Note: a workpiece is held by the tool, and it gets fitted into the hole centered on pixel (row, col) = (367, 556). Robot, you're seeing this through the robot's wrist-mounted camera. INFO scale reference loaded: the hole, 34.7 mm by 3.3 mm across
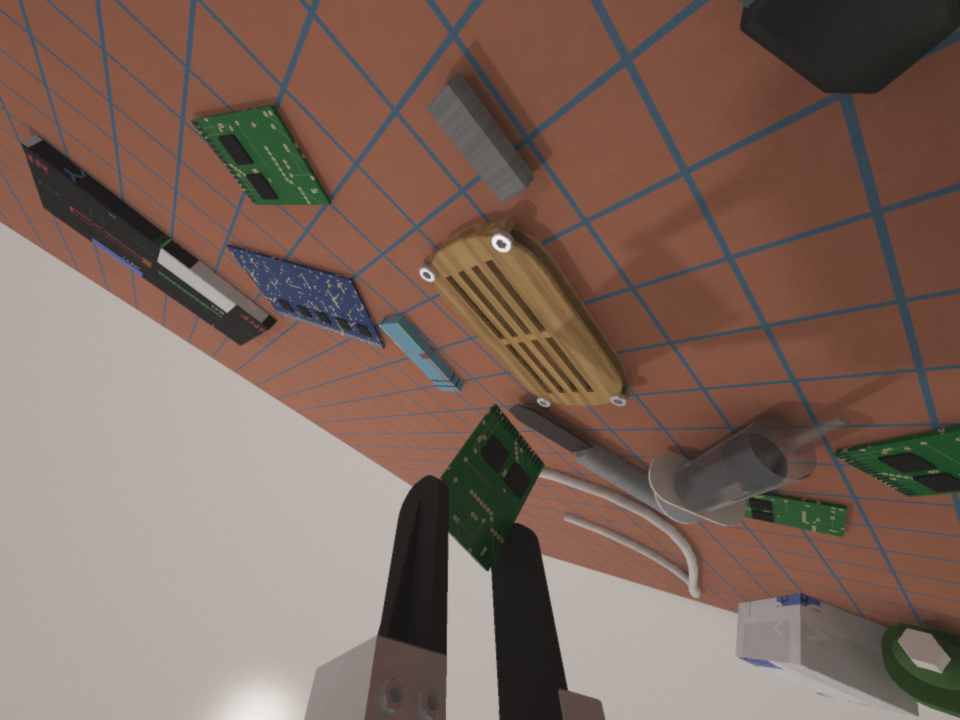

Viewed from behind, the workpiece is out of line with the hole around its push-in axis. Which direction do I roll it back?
Clockwise
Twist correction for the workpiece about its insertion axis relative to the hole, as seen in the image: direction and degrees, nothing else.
clockwise 8°
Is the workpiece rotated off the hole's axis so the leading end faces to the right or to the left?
Right
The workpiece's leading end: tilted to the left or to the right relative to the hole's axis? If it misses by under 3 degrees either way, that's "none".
Right
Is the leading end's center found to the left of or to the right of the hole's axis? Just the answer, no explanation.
Left
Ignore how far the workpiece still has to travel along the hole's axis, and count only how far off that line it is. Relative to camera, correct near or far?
Near
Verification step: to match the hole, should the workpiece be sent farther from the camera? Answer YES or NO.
NO
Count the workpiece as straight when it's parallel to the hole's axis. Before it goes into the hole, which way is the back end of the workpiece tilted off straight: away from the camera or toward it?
The back end is tilted 10° toward the camera.
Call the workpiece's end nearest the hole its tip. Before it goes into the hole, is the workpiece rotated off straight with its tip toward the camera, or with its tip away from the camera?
It's rotated with its tip away from the camera.
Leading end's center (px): [519, 434]
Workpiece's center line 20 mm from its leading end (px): [494, 476]
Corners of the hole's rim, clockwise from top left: [530, 340], [537, 339], [579, 392], [573, 392]
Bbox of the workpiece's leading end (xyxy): [493, 402, 545, 464]
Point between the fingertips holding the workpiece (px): [471, 507]
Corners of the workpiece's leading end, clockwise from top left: [493, 403], [496, 402], [545, 464], [542, 464]
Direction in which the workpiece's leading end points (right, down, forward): [0.51, -0.62, 0.60]
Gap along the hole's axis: 30.8 mm
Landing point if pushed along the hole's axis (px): [545, 370]
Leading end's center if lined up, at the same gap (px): [531, 433]
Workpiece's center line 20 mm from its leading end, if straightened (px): [500, 483]
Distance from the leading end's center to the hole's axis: 6.5 mm
